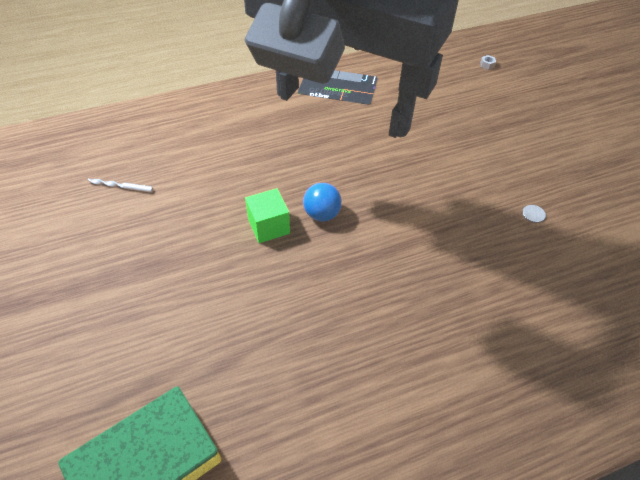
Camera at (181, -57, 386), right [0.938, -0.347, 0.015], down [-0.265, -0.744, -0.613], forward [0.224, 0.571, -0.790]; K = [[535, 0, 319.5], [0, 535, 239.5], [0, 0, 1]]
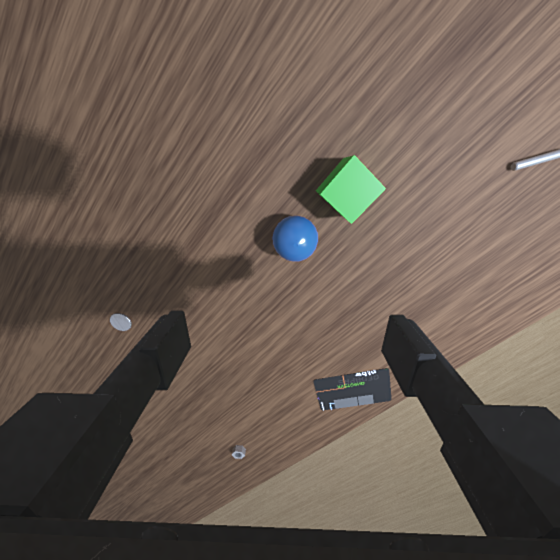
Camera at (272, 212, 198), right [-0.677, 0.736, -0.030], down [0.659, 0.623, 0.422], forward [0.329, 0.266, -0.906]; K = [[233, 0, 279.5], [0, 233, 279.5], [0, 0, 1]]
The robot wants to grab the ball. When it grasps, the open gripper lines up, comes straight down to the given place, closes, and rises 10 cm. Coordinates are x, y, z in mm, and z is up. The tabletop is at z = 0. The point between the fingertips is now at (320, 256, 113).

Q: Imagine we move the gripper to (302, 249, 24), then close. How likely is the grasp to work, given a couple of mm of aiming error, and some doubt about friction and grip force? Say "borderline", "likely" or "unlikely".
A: borderline

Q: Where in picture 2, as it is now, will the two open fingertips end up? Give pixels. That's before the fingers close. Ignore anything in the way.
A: (238, 239) and (353, 240)

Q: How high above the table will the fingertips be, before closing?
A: 24 mm

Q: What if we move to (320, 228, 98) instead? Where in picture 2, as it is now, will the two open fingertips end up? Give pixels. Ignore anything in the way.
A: (150, 277) and (335, 279)

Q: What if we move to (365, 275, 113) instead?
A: (171, 399) and (335, 403)
